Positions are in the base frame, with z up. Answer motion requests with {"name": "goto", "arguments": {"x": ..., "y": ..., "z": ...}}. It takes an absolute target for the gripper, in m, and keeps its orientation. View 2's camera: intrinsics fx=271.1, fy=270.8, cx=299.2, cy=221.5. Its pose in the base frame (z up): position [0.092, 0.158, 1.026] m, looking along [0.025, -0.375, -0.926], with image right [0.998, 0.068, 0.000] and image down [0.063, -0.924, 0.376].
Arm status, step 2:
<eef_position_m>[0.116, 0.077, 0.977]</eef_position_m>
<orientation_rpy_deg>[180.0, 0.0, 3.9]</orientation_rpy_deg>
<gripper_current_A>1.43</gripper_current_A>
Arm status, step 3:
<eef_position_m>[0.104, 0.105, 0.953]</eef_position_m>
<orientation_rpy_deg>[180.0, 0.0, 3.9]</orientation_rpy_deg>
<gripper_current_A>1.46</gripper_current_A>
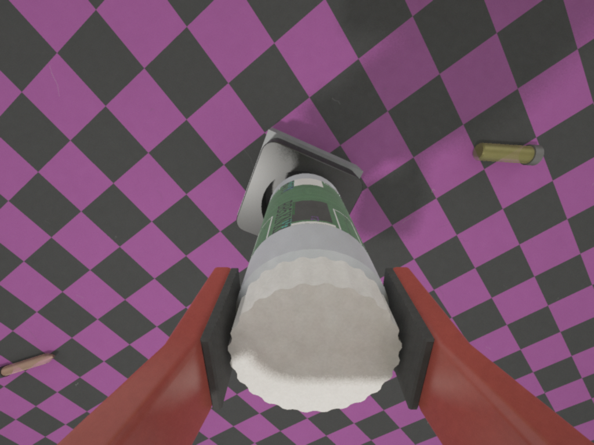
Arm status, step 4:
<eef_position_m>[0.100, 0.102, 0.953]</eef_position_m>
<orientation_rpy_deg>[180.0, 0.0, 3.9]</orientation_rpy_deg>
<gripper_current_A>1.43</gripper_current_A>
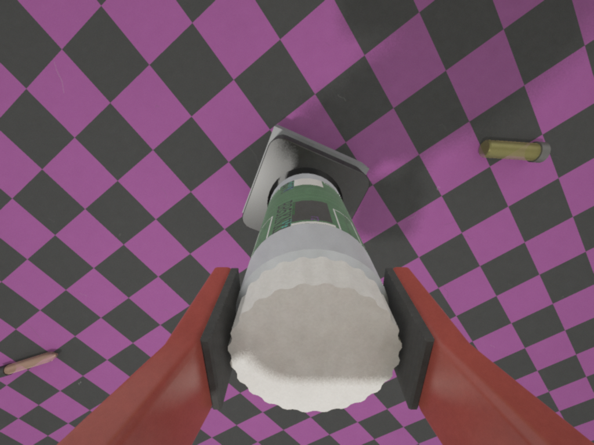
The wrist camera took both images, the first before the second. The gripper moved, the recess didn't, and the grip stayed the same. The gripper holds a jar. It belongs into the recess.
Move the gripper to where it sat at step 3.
{"name": "goto", "arguments": {"x": 0.104, "y": 0.105, "z": 0.953}}
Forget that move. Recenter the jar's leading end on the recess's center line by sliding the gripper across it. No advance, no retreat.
{"name": "goto", "arguments": {"x": 0.100, "y": 0.101, "z": 0.953}}
